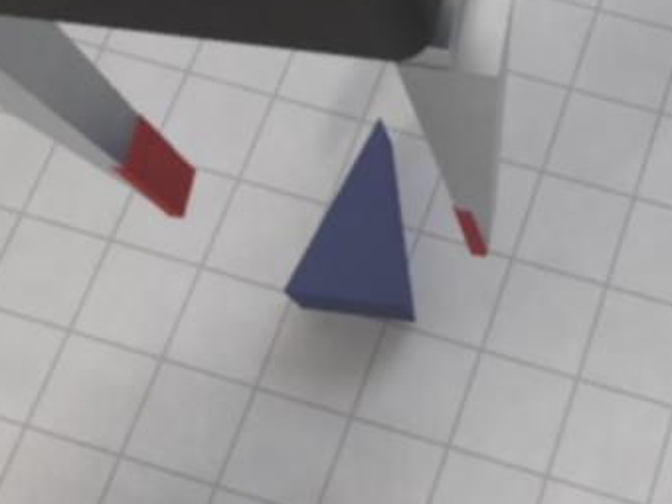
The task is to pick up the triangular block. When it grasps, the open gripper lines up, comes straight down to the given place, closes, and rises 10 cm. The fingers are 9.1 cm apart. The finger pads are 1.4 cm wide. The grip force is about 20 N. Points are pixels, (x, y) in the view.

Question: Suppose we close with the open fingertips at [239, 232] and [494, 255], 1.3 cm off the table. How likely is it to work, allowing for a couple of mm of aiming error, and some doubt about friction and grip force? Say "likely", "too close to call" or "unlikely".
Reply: likely
